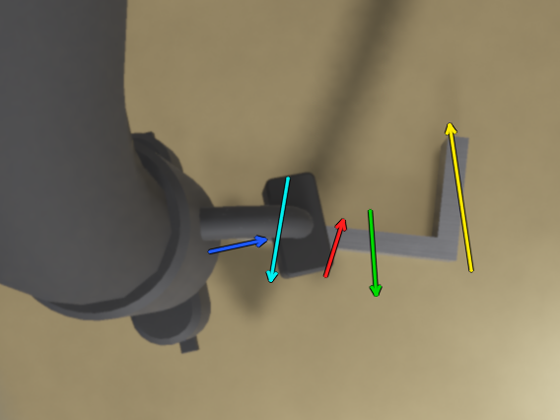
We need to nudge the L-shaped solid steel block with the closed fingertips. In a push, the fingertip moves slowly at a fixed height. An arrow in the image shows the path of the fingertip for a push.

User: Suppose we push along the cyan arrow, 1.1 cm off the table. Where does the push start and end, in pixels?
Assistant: From [288, 178] to [270, 280]

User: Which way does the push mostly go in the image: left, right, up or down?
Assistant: down

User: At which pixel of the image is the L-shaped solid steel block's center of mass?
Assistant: [370, 224]

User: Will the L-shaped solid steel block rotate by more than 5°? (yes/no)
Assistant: yes
